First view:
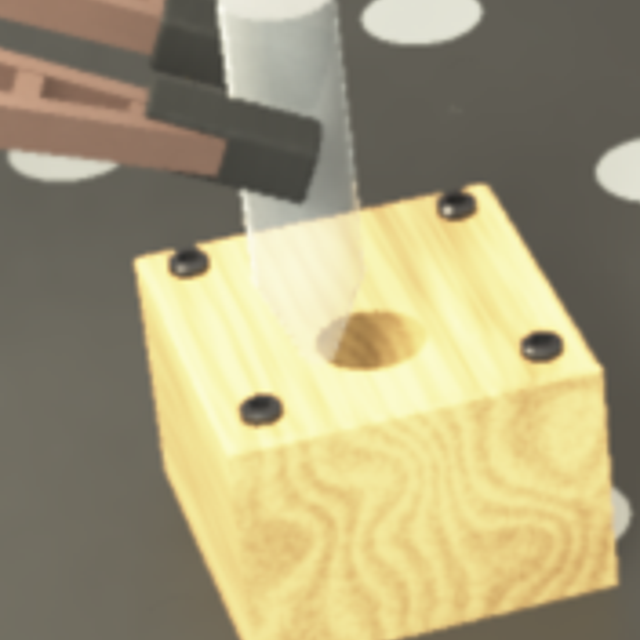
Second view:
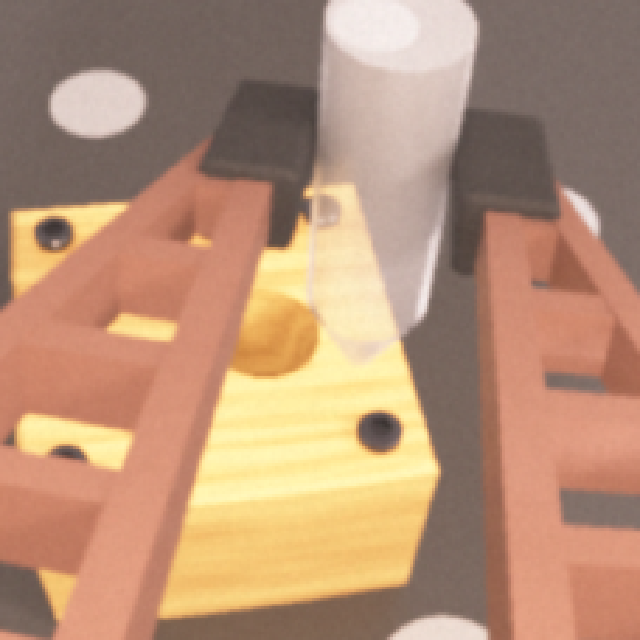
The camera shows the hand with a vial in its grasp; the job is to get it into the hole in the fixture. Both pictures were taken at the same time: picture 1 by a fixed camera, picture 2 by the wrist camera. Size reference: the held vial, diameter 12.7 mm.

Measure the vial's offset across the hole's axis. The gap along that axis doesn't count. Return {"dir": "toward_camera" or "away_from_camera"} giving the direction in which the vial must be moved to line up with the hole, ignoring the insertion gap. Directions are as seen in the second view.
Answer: {"dir": "away_from_camera"}
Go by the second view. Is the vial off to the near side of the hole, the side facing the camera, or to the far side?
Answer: near
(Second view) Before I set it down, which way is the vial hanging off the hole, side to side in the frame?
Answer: Right
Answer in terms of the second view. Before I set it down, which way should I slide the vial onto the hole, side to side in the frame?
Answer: Left
